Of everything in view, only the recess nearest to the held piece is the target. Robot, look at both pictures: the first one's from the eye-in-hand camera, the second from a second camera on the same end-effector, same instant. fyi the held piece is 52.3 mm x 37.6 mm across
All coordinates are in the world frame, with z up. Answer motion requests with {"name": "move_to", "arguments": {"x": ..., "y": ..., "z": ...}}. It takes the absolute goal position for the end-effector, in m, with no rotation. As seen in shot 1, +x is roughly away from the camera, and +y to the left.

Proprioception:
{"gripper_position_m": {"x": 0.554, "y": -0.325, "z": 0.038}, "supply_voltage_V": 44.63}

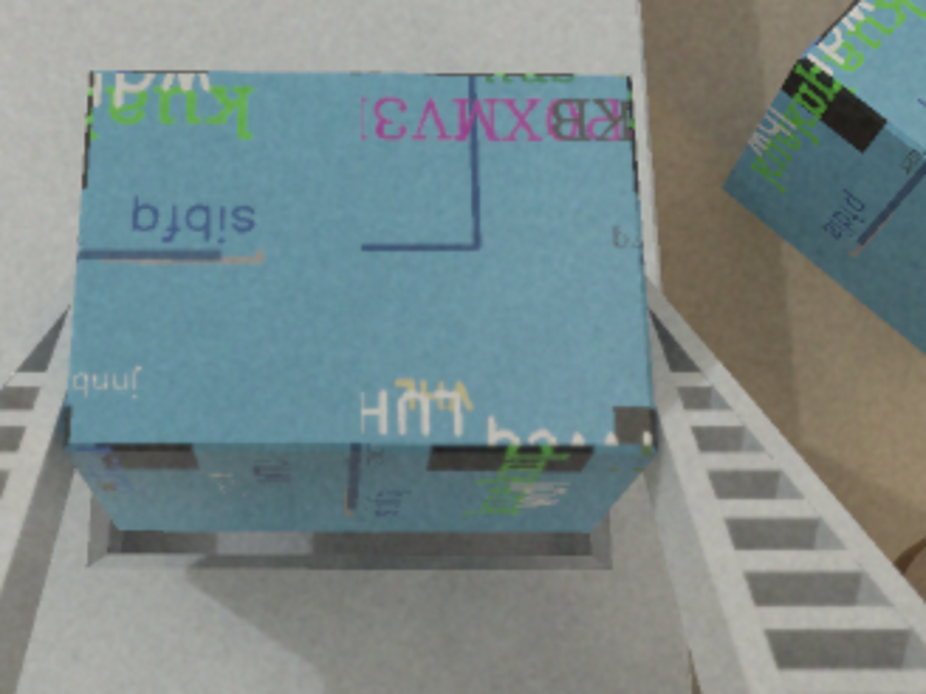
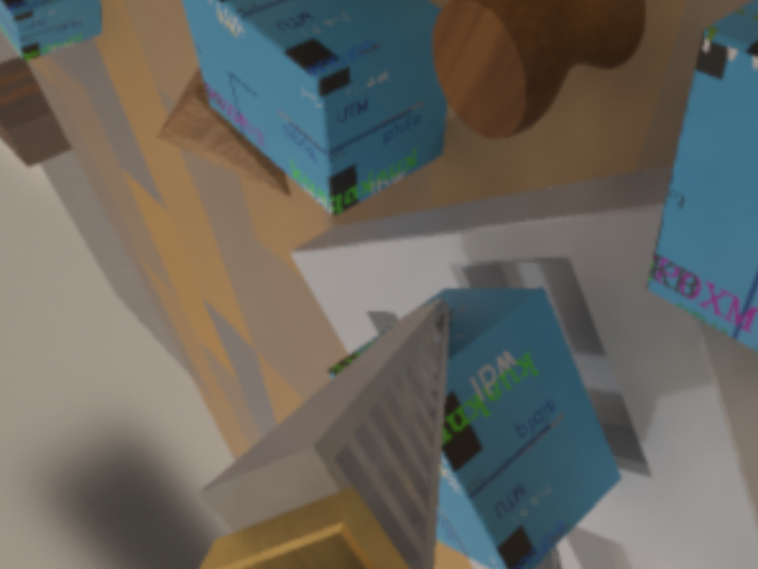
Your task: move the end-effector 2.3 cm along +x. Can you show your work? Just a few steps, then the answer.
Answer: Now at {"x": 0.554, "y": -0.325, "z": 0.038}
Move by {"x": 0.023, "y": 0.000, "z": 0.000}
x: 0.554 + 0.023 = 0.577
y: -0.325 + 0.000 = -0.325
z: 0.038 + 0.000 = 0.038
Answer: {"name": "move_to", "arguments": {"x": 0.577, "y": -0.325, "z": 0.038}}
